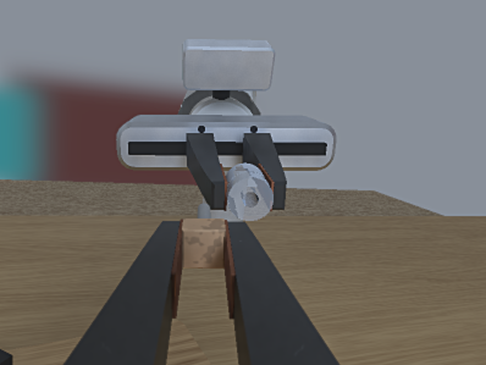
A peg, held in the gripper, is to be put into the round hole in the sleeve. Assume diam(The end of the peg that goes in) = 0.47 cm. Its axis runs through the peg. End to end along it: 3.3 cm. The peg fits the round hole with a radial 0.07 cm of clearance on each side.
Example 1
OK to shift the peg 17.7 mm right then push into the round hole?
Yes. It's already straight, so go ahead.
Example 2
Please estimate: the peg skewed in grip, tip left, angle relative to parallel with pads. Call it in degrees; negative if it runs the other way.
0
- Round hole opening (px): (250, 199)
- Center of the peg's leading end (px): (203, 208)
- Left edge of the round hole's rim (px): (242, 201)
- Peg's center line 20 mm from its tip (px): (203, 230)
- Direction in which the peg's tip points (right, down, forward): [0.01, -0.30, 0.95]
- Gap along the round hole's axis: 2.5 mm
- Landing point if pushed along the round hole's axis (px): (203, 206)
